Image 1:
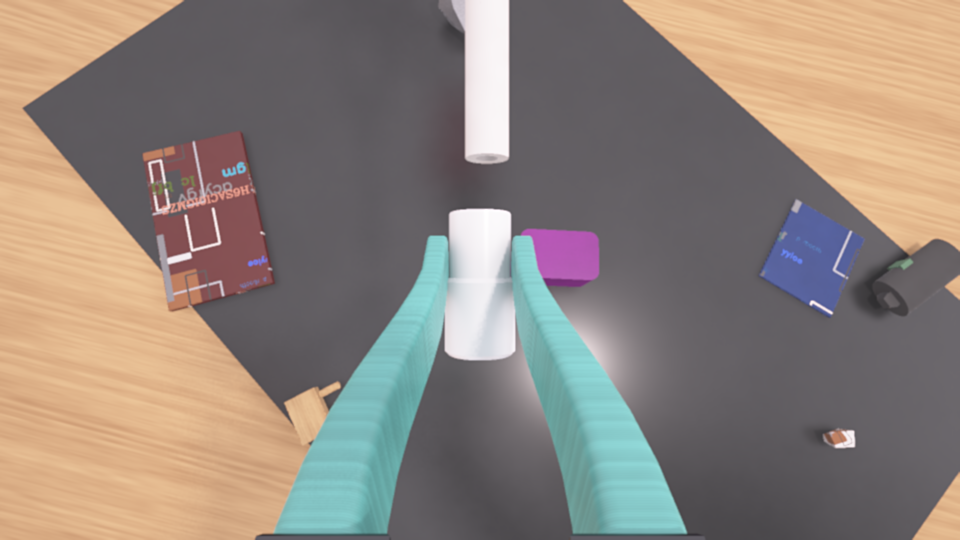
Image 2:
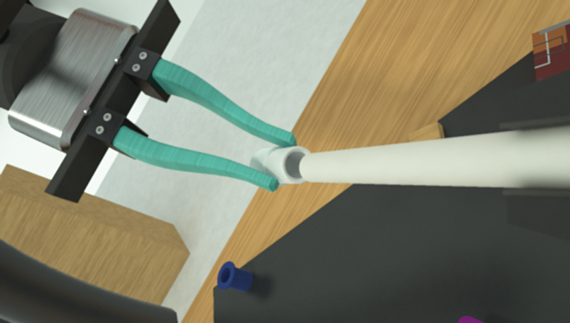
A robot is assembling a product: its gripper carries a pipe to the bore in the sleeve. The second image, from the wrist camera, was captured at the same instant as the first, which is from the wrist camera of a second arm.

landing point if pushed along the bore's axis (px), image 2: [296, 168]
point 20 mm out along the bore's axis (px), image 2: [318, 163]
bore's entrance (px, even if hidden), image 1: [479, 213]
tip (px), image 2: [312, 167]
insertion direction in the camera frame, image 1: [0.00, 1.00, 0.01]
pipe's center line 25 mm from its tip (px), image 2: [341, 166]
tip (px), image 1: [487, 158]
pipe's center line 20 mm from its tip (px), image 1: [487, 94]
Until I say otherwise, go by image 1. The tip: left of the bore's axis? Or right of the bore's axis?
right
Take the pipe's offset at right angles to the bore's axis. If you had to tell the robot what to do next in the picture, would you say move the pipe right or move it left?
I'd say move it left.
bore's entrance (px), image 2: [298, 164]
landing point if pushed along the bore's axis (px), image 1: [487, 212]
